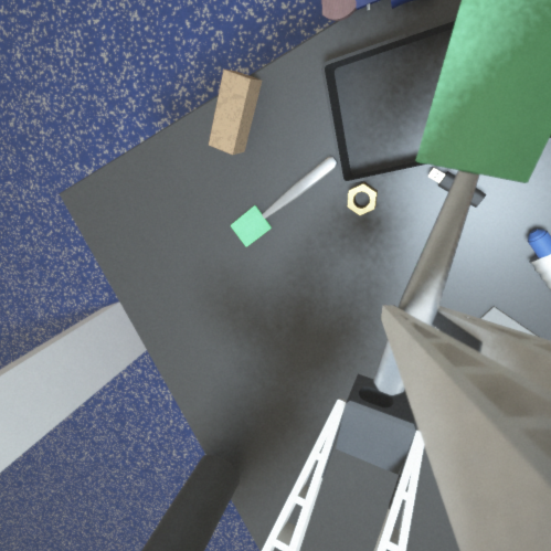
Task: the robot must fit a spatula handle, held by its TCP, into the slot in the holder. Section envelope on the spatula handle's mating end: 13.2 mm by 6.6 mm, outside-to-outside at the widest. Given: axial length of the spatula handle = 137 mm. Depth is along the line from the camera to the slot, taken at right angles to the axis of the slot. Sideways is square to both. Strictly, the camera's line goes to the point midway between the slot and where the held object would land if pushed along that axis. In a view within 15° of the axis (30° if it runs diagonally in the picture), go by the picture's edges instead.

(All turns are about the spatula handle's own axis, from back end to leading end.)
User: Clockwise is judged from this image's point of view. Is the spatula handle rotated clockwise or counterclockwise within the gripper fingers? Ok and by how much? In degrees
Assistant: Clockwise, 25°

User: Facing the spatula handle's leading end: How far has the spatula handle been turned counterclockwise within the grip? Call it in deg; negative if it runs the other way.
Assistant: 25

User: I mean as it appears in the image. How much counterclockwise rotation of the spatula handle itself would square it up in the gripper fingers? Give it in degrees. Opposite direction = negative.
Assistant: 25

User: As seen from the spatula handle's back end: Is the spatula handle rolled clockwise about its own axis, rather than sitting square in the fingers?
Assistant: Yes
